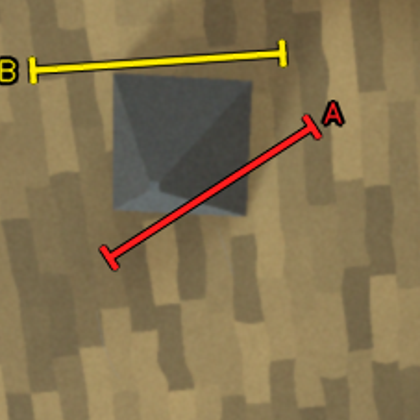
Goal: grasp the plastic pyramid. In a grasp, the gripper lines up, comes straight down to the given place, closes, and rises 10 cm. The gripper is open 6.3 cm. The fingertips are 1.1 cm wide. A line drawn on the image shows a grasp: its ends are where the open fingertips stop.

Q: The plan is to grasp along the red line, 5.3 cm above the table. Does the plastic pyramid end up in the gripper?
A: No.
